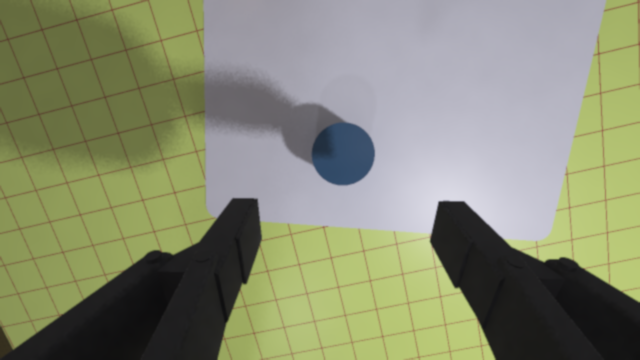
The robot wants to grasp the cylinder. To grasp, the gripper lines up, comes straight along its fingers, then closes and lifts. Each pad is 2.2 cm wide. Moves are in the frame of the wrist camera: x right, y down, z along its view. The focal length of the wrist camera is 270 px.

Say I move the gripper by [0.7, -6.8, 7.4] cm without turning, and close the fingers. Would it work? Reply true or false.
false

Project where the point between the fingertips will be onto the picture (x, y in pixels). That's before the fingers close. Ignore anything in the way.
[345, 111]

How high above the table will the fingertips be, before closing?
4.0 cm

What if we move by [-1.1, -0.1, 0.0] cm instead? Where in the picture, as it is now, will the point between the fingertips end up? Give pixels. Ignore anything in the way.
[321, 218]

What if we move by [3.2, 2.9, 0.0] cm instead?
[416, 284]
